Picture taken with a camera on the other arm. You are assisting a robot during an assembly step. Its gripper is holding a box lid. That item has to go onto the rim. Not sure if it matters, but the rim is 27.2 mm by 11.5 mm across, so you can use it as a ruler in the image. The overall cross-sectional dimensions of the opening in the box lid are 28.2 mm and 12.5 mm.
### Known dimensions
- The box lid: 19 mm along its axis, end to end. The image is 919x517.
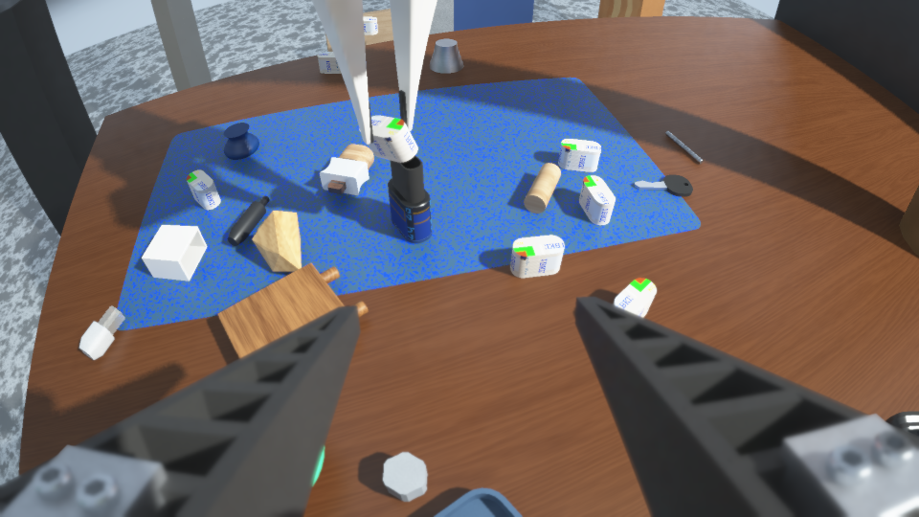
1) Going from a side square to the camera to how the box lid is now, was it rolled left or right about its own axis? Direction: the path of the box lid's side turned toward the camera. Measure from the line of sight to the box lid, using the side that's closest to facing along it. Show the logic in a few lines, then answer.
Across its bottom, its midline runs from [387, 159] to [403, 142]
Square to the camera, that would run from [384, 157] to [406, 144]
So it's rolled about 31° right
Answer: right

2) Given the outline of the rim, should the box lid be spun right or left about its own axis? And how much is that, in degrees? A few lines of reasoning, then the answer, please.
Across its bottom, its midline runs from [387, 159] to [403, 142]
Matched to the rim, that would run from [385, 158] to [406, 143]
So it's rolled about 20° right
Answer: left, 20 degrees

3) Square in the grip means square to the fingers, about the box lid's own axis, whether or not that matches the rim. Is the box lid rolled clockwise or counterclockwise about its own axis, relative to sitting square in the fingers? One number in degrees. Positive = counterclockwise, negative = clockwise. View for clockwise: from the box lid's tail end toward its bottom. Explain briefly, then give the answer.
Across its bottom, its midline runs from [387, 159] to [403, 142]
Square in the fingers, that would run from [385, 158] to [406, 143]
So it's rolled about 20° counterclockwise
Answer: 20

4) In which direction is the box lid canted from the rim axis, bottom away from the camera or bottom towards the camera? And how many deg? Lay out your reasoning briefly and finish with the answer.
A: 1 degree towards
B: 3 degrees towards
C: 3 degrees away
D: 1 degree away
Bottom at [395, 150]
10 mm back along its center line: [388, 137]
If it were straight, that would be at [394, 136]
The difference has a component of 0.5 px towards the camera
At about 0.98 px/mm, that's 0.5 / 0.98 = 0.5 mm
Its tail end leans asin(0.5 / 10) = 3° that way, so its bottom points away from the camera
Answer: C

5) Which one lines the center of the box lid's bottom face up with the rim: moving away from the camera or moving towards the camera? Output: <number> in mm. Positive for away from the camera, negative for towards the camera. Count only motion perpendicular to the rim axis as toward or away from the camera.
3.6

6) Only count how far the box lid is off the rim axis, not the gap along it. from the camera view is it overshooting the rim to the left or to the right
to the left

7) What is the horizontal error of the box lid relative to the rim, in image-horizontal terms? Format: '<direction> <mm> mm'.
left 5.4 mm
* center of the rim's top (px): [405, 157]
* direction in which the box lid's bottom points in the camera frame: [0.32, 0.58, 0.75]
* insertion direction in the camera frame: [-0.01, 0.69, 0.73]
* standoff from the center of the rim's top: 7.7 mm
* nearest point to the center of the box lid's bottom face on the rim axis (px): [404, 146]
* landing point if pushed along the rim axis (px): [396, 161]
